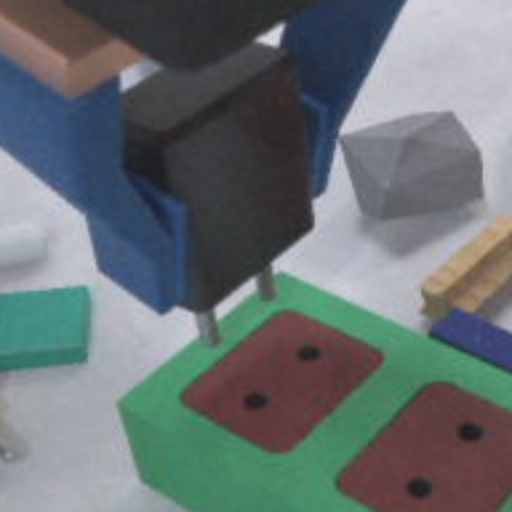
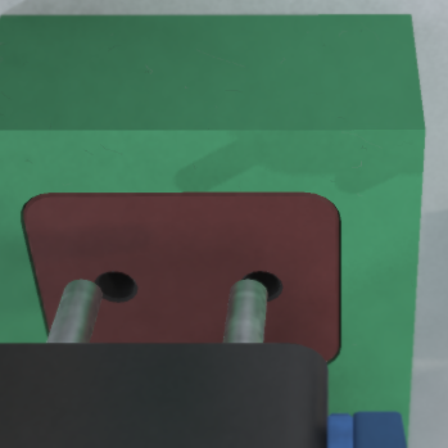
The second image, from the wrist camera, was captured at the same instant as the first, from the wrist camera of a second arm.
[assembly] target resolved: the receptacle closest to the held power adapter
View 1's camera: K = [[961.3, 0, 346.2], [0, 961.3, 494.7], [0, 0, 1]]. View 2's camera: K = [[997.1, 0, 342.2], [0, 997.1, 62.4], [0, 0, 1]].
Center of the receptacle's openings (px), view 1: [282, 376]
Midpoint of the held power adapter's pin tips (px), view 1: [240, 320]
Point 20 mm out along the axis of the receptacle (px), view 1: [274, 306]
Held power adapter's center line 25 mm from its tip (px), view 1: [222, 222]
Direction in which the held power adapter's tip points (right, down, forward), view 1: [0.06, 0.66, 0.75]
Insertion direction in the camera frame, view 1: [0.04, 0.64, 0.76]
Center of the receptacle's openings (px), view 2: [188, 286]
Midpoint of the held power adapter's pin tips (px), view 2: [166, 290]
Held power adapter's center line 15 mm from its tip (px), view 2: [144, 394]
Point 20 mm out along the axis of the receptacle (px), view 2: [166, 414]
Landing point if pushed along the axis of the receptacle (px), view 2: [179, 224]
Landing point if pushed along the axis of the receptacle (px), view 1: [245, 358]
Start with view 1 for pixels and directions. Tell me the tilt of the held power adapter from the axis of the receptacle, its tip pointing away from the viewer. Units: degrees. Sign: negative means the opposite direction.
-1
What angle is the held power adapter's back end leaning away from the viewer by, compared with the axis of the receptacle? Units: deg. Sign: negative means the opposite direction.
1
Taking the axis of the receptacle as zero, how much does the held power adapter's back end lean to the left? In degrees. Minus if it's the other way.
1
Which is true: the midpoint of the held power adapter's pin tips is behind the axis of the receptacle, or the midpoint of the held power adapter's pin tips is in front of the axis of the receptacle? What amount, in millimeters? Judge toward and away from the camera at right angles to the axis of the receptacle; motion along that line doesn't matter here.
7.6 mm behind
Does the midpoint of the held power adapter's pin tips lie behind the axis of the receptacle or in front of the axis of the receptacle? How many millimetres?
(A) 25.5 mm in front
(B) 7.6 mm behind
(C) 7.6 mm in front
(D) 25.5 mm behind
B
